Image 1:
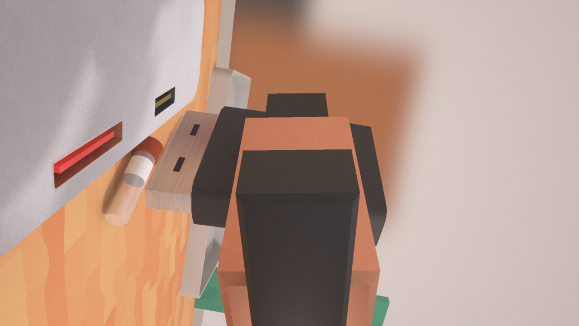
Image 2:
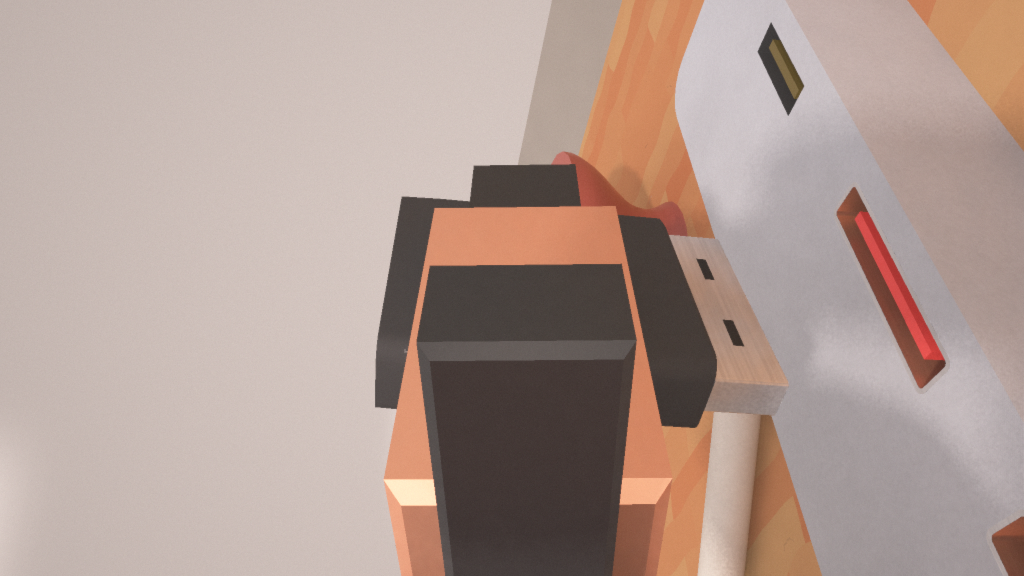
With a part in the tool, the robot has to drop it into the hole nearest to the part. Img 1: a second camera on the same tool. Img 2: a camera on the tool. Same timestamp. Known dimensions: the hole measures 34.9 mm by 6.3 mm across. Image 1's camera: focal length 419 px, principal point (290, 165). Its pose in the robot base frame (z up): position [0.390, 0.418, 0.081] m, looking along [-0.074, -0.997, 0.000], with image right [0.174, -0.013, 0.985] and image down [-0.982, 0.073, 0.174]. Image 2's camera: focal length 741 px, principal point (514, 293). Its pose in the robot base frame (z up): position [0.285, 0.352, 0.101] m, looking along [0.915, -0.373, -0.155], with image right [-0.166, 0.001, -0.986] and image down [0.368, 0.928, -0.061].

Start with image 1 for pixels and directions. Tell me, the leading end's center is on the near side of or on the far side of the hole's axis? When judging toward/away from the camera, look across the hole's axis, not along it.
near side

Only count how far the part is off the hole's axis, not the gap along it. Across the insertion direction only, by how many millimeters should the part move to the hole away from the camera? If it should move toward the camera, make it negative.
+6.4 mm

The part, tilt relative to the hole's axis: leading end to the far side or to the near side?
near side

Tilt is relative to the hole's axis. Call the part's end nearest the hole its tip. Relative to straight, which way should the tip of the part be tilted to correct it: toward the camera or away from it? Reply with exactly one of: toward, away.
away

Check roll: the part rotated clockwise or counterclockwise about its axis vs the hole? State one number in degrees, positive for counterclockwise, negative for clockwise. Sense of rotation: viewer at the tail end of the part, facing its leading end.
14

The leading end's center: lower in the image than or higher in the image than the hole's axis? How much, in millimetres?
2.6 mm higher

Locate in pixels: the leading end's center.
(168, 153)

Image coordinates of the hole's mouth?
(93, 150)

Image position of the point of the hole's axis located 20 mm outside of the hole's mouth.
(168, 163)

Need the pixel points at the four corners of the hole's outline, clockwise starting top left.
(52, 164), (122, 120), (122, 140), (54, 189)

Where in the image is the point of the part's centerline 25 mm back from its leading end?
(269, 166)

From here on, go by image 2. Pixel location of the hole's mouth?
(884, 279)

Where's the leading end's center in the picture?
(744, 317)

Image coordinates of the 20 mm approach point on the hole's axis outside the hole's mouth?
(759, 270)

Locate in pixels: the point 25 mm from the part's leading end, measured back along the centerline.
(575, 304)

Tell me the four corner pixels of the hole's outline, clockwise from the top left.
(854, 184), (947, 364), (920, 390), (835, 213)

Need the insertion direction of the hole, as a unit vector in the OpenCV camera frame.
[0.99, 0.06, 0.15]

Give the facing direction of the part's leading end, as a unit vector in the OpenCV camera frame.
[0.99, 0.08, 0.10]

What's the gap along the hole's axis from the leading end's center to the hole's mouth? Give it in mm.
21.5 mm

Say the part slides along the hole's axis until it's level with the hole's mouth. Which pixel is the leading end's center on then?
(878, 325)

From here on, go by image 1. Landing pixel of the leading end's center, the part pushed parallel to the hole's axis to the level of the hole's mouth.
(83, 137)
